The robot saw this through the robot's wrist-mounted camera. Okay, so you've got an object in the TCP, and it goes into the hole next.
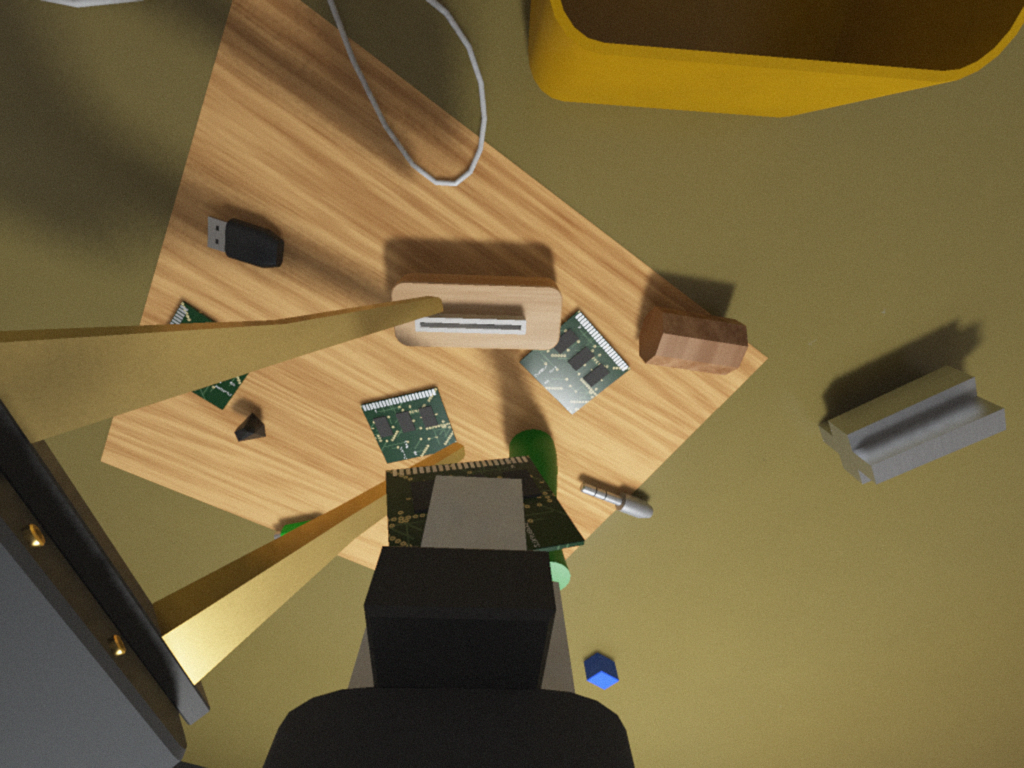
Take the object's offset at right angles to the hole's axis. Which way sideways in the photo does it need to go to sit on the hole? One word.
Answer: left
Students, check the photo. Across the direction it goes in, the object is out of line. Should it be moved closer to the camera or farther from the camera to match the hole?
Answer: Closer
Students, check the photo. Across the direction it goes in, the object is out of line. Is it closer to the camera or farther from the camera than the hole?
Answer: Farther
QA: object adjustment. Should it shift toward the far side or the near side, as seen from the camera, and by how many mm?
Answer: Near side, 21 mm
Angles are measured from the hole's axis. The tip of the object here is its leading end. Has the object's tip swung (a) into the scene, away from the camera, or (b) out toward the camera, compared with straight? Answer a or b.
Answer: a
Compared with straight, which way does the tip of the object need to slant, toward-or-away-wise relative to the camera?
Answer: Toward the camera
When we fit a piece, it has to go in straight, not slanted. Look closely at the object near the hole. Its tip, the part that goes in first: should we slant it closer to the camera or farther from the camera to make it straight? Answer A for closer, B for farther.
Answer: A
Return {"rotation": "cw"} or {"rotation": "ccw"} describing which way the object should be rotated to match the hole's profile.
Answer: {"rotation": "ccw"}
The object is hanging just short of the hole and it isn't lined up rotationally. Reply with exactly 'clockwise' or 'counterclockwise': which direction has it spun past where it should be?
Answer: clockwise
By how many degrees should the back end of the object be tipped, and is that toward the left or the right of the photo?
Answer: 14°, toward the left.
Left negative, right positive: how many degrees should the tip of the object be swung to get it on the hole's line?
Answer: 14°
